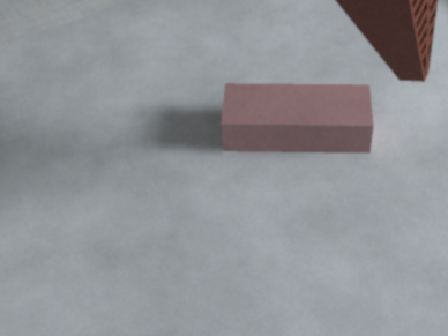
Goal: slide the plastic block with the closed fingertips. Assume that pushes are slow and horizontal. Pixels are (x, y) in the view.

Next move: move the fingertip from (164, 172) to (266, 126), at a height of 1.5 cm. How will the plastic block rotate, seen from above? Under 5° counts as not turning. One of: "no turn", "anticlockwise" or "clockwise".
clockwise
